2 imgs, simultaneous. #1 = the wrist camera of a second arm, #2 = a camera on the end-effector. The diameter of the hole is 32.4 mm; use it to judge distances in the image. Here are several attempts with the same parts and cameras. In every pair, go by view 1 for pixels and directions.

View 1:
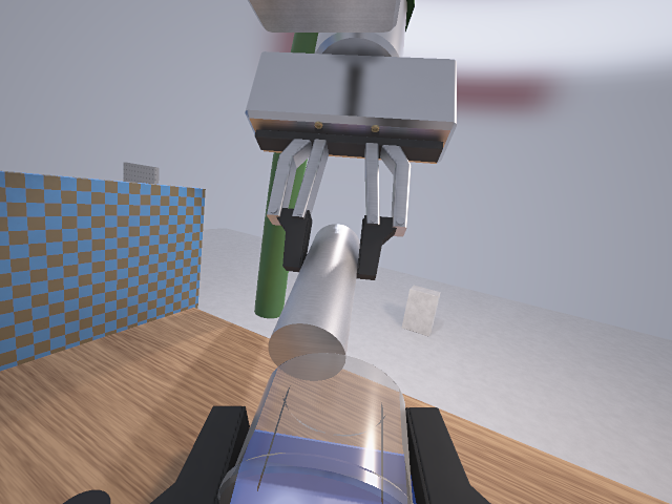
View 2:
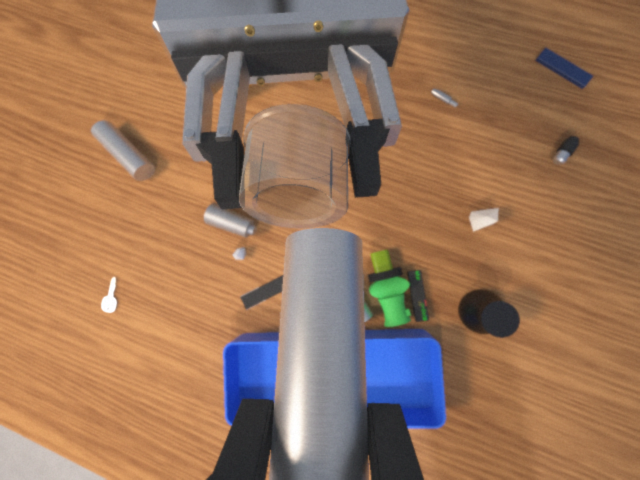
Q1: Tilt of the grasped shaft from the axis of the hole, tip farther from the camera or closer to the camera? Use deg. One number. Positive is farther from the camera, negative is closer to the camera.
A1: 0

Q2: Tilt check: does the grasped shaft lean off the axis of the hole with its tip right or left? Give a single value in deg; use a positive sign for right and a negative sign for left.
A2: 0

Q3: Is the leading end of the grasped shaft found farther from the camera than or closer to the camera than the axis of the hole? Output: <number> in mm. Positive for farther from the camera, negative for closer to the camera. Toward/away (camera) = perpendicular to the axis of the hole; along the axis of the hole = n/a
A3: -0.5
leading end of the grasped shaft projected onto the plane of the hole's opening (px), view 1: [295, 392]
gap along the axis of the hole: 16.9 mm

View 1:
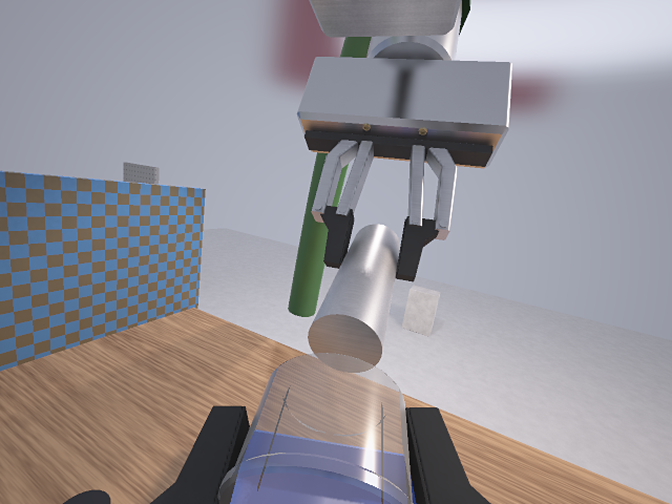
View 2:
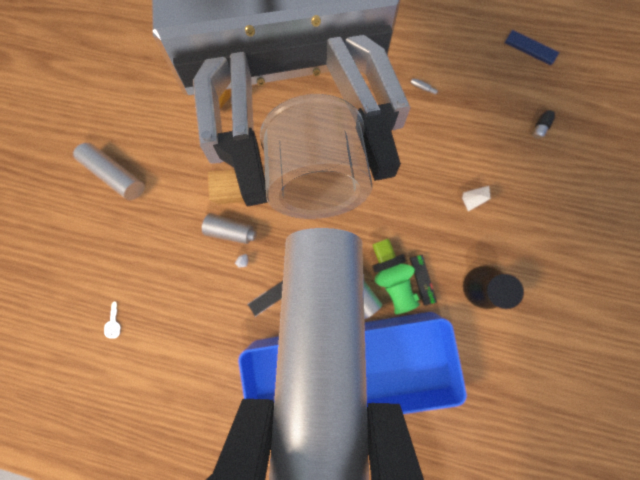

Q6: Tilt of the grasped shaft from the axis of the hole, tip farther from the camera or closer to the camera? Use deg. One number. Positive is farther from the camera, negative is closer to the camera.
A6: 0

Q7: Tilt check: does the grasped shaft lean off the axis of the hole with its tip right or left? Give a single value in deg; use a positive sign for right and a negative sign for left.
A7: -7

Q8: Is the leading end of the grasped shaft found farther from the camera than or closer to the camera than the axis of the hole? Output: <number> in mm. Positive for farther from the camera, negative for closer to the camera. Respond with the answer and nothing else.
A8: -2.8
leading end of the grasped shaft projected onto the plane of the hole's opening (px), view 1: [336, 397]
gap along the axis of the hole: 23.3 mm

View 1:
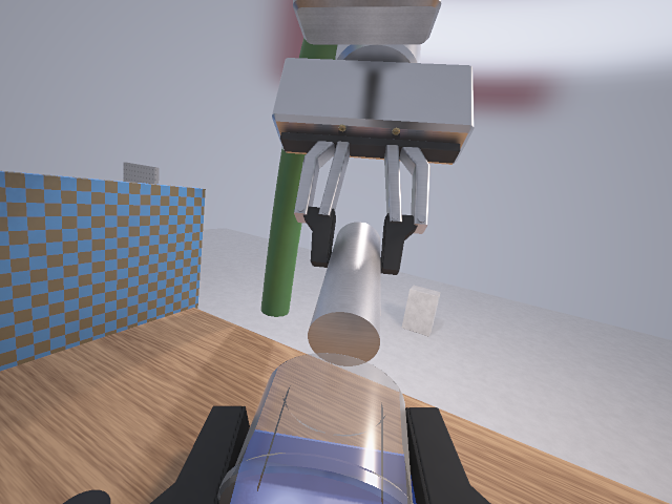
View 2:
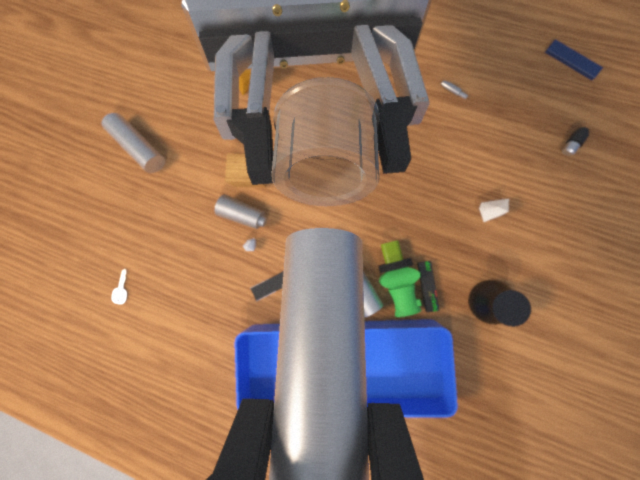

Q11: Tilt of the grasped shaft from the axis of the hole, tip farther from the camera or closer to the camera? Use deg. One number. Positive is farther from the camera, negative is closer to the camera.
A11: 0

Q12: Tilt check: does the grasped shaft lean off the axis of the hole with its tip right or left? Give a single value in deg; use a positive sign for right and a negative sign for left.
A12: 0

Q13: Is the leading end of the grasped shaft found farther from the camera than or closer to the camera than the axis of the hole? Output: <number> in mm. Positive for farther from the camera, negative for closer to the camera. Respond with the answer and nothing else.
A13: 0.0
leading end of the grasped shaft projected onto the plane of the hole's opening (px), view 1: [334, 402]
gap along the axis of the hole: 28.4 mm

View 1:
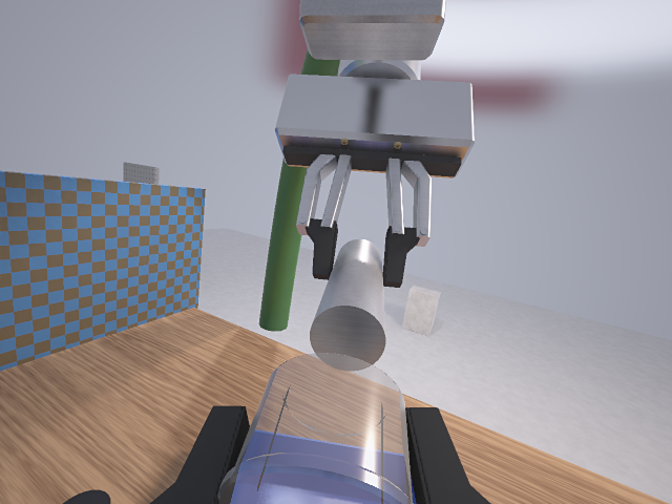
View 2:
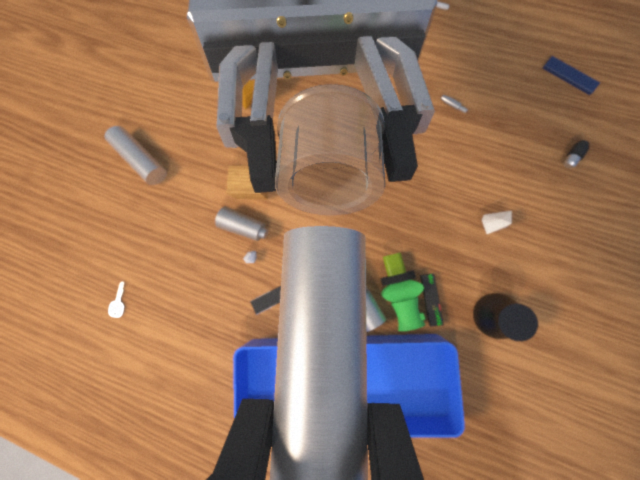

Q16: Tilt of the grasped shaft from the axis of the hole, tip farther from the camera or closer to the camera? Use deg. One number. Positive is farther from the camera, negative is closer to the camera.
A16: -10

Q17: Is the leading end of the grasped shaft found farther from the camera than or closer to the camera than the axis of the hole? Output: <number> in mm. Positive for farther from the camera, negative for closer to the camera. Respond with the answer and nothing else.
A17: -4.8
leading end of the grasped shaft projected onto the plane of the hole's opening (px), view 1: [339, 393]
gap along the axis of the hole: 24.5 mm
